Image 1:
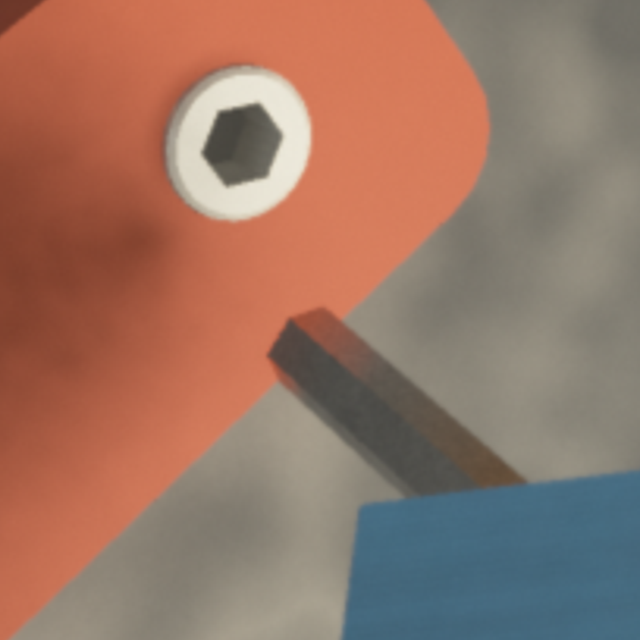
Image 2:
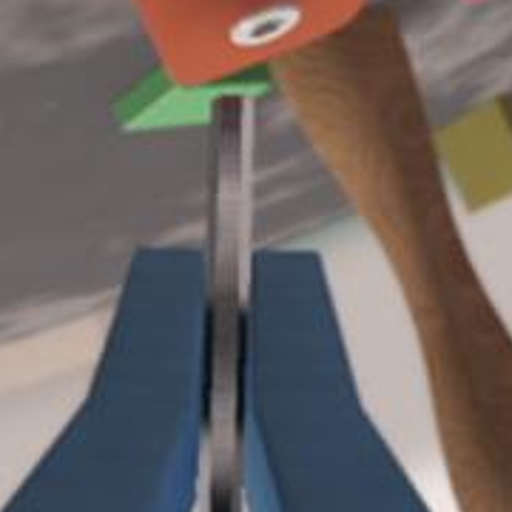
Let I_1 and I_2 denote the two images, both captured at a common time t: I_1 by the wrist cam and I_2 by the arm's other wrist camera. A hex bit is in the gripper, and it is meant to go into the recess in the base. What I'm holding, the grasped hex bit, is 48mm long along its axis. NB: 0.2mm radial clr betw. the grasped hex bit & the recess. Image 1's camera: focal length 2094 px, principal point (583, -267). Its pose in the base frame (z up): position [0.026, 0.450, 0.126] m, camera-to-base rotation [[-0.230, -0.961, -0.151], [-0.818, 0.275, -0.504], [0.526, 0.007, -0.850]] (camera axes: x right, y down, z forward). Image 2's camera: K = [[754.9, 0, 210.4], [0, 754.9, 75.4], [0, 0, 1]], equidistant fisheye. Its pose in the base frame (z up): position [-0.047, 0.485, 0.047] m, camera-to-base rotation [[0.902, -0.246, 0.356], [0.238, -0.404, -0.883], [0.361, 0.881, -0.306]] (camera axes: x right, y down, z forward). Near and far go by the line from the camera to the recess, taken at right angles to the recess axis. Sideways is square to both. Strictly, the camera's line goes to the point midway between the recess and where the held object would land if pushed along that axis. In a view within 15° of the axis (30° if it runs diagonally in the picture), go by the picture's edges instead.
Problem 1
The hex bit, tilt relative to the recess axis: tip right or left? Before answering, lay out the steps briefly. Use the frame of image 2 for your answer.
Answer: Tip at (231, 98)
30 mm back along its center line: (224, 390)
If it were straight, that would be at (343, 368)
The difference has a component of 117.2 px left
At about 10.11 px/mm, that's 117.2 / 10.11 = 11.6 mm
Its tail end leans asin(11.6 / 30) = 23° that way, so its tip points right
So: right
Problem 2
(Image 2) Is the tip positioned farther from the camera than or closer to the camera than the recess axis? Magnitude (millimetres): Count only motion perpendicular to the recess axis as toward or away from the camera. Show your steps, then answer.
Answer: Image 2: tip at (231, 98), recess at (268, 28)
Image 1: tip at (298, 341), recess at (242, 144)
Let g be the gap along the axis, d the offset away from image 2's camera, and s the offset to the right in image 2
s ≈ -6.7 mm
In image 2 it looks 5.1 mm out along the axis: 0.94 g + 0.33 d + 0.01 s = 5.1
In image 1 it looks 7.9 mm across the axis (down is positive): -0.93 d - 0.36 s = 7.9
Solving: g = 7.6 mm, d = -5.9 mm
So: closer, 5.9 mm
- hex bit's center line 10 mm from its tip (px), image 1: (417, 447)
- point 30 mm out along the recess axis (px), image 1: (513, 266)
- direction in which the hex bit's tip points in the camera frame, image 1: [-0.67, -0.33, 0.66]
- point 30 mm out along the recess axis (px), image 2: (374, 272)
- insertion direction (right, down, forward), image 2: [-0.36, -0.88, 0.31]
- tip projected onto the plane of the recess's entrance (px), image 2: (205, 35)
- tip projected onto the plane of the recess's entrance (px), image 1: (241, 306)
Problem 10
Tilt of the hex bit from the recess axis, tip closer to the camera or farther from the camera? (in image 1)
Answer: closer
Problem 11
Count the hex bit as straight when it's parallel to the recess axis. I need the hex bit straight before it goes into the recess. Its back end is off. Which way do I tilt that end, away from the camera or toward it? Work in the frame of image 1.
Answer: Toward the camera.
